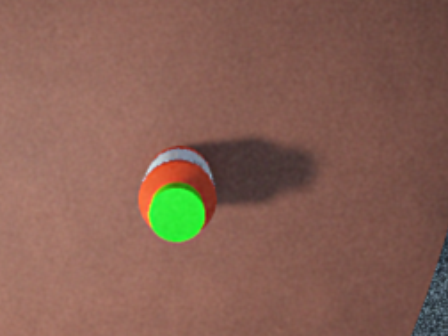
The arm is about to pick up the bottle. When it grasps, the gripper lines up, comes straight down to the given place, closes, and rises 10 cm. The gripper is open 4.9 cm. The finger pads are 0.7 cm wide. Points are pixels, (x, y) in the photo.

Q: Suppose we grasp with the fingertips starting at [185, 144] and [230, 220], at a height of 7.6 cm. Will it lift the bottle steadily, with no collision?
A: No
